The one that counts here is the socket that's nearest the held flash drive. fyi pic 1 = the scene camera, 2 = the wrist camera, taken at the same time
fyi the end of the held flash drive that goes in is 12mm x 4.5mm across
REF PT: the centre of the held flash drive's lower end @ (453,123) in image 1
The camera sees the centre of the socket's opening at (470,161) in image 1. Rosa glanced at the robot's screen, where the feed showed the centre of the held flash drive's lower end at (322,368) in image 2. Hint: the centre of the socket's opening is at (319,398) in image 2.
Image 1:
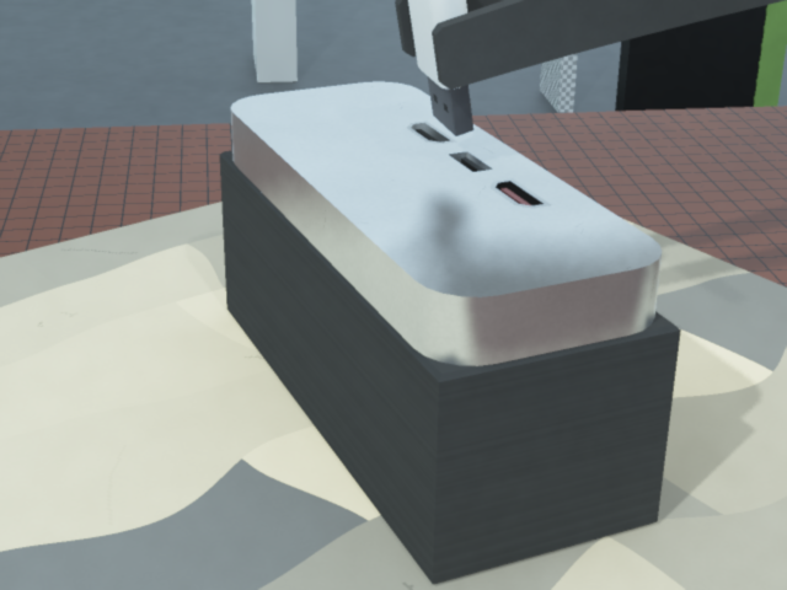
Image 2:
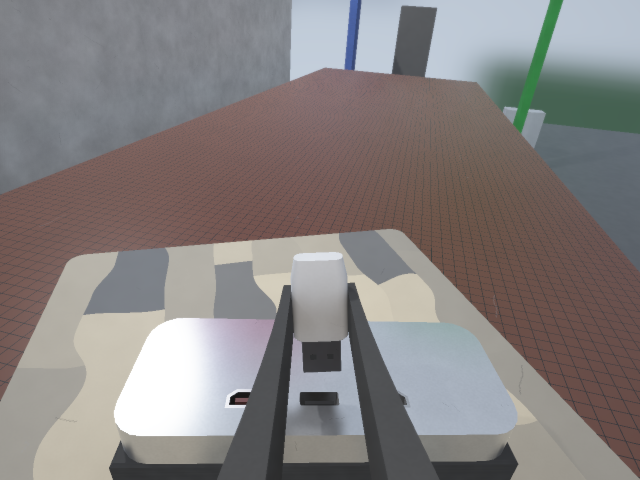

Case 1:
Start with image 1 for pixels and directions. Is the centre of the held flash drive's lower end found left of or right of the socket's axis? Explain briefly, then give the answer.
Lower end at (453,123), socket at (470,161)
Gap along the axis ≈ 9.1 mm
Pushed straight in, it lands at (451,163)
Its miss has a component of 18.2 px left
Scale that way ≈ 4.55 px/mm
Offset = 18.2 / 4.55 = 4.0 mm
=> left
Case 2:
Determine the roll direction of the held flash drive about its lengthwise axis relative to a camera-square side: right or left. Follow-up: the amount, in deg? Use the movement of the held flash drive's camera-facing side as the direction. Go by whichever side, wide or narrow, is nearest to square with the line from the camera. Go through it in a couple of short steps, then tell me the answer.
Across its lower end, its midline runs from (443,126) to (462,120)
Square to the camera, that would run from (442,124) to (463,121)
So it's rolled about 22° right
=> 22 degrees right
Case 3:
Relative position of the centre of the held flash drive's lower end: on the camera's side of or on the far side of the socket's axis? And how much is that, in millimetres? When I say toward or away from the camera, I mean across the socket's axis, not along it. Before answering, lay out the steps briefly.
Image 1: lower end at (453,123), socket at (470,161)
Image 2: lower end at (322,368), socket at (319,398)
Let g be the gap along the axis, d the offset away from image 1's camera, and s the offset to the right in image 1
s ≈ -4.0 mm
In image 1 it looks 8.1 mm out along the axis: 0.94 g + 0.34 d = 8.1
In image 2 it looks 0.0 mm across the axis (right is positive): 0.94 d - 0.35 s = 0.0
Solving: g = 9.2 mm, d = -1.5 mm
=> 1.5 mm to the camera's side
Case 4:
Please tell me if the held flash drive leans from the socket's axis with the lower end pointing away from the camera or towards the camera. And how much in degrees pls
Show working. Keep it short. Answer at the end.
If it were straight, the held flash drive would be seen about 72° from end-on
It's seen about 62° from end-on
Its top leans 72 - 62 = 10° towards the camera, so its lower end points away from the camera
=> 10 degrees away
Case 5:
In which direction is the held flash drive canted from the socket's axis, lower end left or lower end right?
right
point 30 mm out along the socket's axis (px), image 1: (475,26)
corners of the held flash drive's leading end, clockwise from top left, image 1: (432,116), (450,109), (474,131), (455,137)
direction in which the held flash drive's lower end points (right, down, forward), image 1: [0.15, 0.81, 0.57]
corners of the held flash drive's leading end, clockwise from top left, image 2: (303,364), (340,363), (341,371), (303,373)
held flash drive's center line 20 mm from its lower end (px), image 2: (320,311)
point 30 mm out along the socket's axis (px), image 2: (326,327)
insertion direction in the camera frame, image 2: [-0.06, 0.87, 0.49]
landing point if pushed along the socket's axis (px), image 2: (320,387)
